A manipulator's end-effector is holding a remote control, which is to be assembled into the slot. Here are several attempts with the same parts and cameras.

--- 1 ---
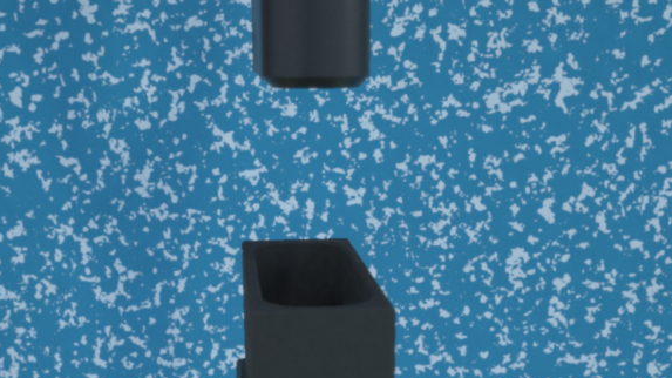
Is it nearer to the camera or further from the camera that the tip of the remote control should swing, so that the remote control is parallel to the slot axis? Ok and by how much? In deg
0 deg
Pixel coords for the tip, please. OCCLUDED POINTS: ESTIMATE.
(305, 82)
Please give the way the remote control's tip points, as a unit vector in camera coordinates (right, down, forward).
[0.01, 0.96, 0.28]

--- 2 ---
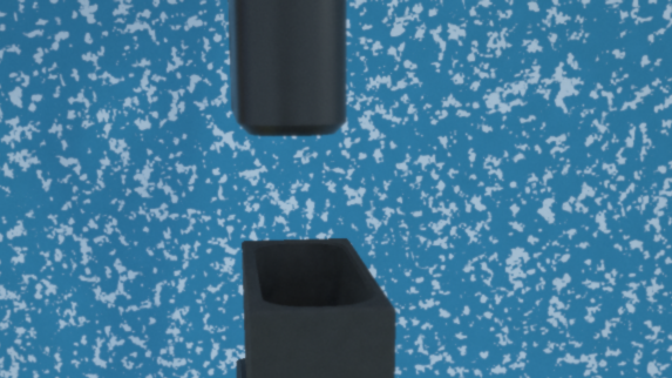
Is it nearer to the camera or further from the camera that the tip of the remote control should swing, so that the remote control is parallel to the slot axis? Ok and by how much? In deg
0 deg
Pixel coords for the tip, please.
(283, 123)
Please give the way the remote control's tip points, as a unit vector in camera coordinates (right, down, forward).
[0.01, 0.96, 0.28]

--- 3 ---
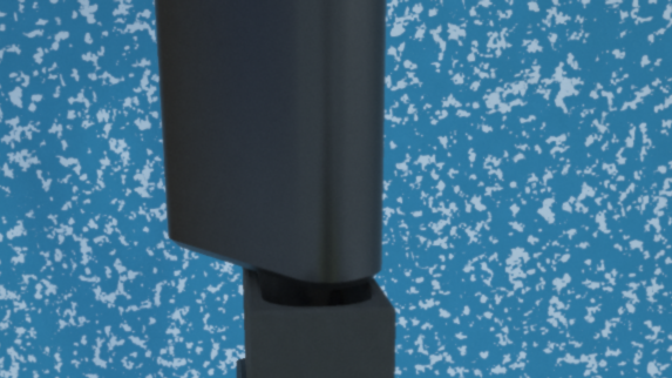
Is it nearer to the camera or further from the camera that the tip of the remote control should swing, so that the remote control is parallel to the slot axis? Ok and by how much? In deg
nearer, 2 deg
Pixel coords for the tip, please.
(268, 259)
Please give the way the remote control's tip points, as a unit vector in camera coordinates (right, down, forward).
[0.01, 0.95, 0.32]

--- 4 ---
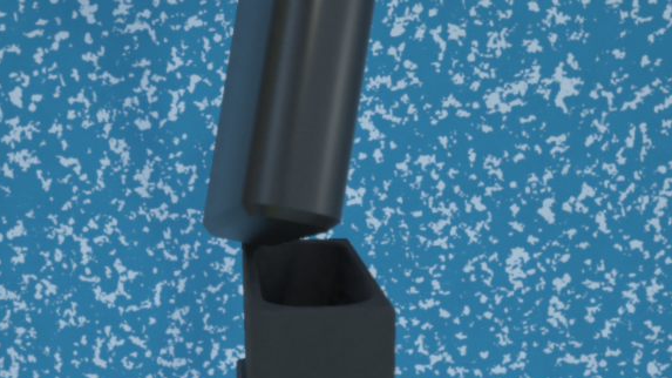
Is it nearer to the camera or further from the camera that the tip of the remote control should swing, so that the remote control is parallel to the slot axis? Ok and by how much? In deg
further, 18 deg
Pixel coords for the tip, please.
(263, 232)
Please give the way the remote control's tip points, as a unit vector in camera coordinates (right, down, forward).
[-0.15, 0.99, -0.03]

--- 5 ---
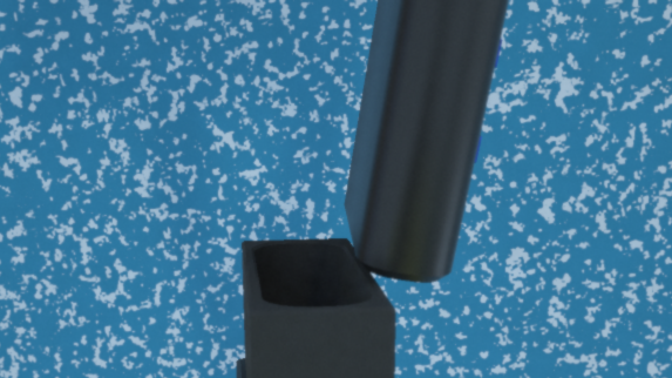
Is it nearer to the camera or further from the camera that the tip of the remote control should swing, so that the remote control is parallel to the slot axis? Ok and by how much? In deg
nearer, 4 deg
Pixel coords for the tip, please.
(391, 242)
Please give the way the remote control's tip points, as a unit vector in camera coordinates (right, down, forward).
[-0.15, 0.93, 0.35]

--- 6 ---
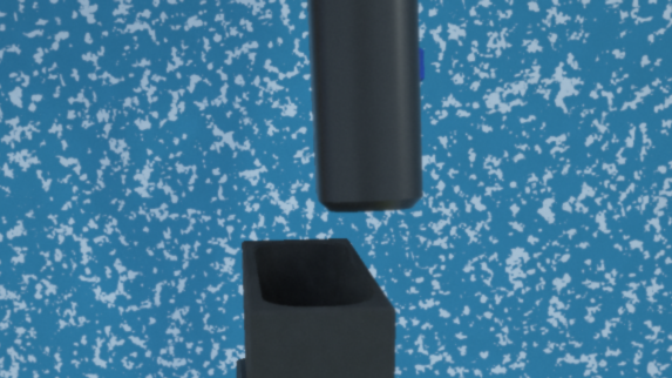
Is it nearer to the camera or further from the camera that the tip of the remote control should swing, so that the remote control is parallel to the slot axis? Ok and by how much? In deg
further, 6 deg
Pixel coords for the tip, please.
(364, 202)
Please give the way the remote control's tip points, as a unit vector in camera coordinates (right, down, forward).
[0.05, 0.98, 0.18]

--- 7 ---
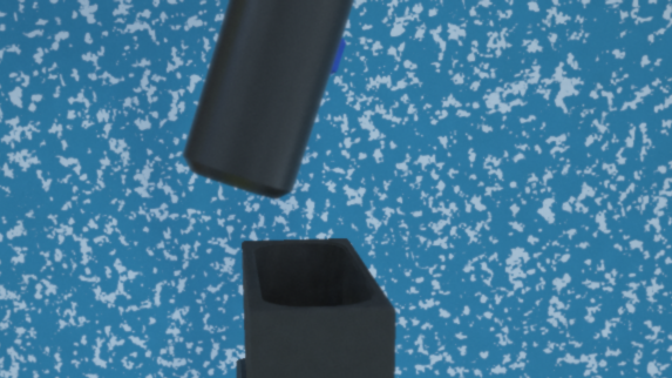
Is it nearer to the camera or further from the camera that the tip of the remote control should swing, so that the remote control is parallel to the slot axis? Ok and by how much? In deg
further, 5 deg
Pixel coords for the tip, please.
(234, 176)
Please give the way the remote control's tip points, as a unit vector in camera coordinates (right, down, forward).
[-0.31, 0.93, 0.17]

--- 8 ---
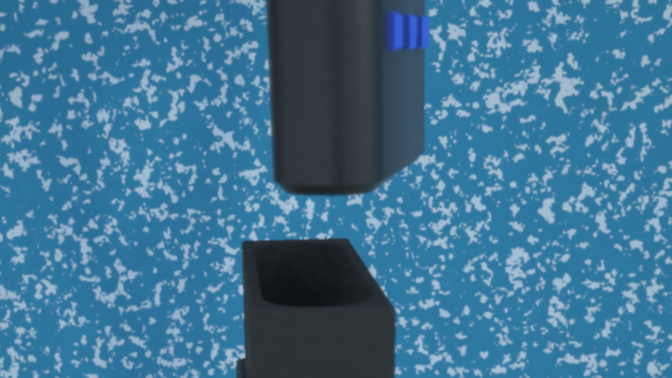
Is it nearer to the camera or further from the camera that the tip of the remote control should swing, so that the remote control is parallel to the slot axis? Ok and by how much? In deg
0 deg
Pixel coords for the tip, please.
(356, 174)
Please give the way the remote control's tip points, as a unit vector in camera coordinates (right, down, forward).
[0.03, 0.96, 0.28]
